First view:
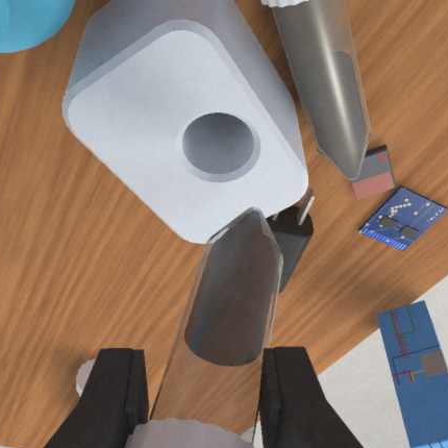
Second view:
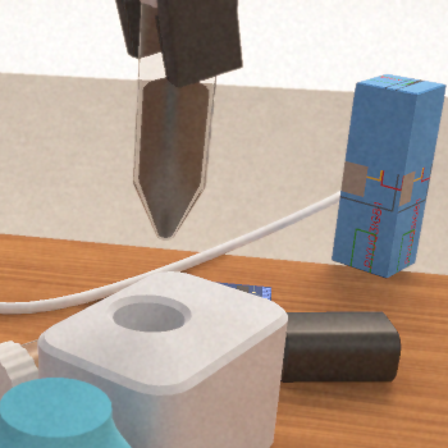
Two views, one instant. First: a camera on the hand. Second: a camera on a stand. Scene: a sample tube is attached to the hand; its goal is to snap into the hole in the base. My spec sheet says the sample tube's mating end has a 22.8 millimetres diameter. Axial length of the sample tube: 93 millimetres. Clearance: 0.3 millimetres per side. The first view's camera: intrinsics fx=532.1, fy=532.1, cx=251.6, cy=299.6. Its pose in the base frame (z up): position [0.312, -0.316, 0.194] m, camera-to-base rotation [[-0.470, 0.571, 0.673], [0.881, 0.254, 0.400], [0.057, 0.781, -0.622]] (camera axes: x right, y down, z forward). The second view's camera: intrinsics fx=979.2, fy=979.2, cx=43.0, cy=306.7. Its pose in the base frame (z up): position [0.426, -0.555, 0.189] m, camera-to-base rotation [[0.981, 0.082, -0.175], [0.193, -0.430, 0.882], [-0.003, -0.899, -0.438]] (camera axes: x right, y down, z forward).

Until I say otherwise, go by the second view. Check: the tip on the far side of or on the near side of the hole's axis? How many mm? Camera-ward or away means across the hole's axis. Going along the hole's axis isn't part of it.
far side, 13 mm
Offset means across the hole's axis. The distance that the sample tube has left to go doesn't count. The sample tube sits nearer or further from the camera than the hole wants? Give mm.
Further, 13 mm.
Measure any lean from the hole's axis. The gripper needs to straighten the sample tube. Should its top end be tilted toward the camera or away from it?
away
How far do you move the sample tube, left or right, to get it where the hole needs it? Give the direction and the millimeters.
4 mm left
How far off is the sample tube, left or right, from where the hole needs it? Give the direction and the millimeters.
4 mm right
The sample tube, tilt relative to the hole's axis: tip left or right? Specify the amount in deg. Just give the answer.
left, 0.8 deg
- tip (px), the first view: [254, 214]
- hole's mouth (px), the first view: [218, 148]
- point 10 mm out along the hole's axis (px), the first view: [219, 168]
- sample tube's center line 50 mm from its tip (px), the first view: [223, 338]
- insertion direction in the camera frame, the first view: [-0.06, -0.78, 0.62]
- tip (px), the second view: [165, 235]
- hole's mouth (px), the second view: [149, 312]
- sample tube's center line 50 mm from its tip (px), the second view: [175, 95]
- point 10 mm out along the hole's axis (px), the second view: [150, 284]
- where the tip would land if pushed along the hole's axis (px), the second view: [161, 296]
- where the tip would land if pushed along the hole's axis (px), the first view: [250, 170]
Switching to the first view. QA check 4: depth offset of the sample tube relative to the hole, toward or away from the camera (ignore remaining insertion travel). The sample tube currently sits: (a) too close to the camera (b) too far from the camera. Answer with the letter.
b
